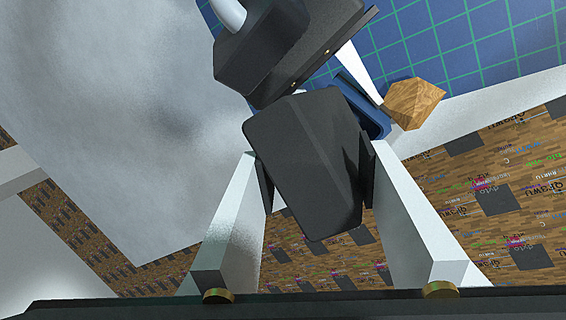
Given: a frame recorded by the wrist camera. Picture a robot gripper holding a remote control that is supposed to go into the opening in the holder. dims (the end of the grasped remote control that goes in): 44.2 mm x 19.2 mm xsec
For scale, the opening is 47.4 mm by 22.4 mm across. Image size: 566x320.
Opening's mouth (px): [347, 121]
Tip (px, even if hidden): [340, 118]
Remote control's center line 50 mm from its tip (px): [331, 131]
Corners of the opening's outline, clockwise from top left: [332, 88], [383, 131], [361, 152], [312, 112]
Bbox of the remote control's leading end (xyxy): [316, 86, 364, 148]
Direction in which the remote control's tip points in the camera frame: [0.28, -0.28, 0.92]

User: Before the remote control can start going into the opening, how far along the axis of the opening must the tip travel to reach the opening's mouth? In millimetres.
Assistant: Can't tell exactly when looking along the axis: roughly 0 to 12 mm. A look from the side would help.
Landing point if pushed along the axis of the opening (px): [341, 116]
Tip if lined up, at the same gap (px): [346, 123]

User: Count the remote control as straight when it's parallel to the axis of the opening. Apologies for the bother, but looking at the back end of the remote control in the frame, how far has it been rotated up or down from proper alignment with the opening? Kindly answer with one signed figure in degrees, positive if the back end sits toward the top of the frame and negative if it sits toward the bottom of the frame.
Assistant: +6°

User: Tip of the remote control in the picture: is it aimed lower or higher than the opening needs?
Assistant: lower

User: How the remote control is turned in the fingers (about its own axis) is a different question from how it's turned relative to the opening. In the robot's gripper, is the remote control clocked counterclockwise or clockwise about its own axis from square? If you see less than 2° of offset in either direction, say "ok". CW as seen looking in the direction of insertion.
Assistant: Counterclockwise

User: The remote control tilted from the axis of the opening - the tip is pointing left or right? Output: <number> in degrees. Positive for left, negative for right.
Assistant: 0

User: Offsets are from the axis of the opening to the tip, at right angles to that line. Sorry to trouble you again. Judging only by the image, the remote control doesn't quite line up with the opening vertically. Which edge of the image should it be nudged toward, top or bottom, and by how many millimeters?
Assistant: Bottom, 3.3 mm

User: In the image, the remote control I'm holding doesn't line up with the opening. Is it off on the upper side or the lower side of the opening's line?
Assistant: upper

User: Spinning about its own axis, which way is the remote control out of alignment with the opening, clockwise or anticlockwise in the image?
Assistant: It's out clockwise.

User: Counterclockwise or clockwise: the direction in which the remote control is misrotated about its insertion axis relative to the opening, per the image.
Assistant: clockwise
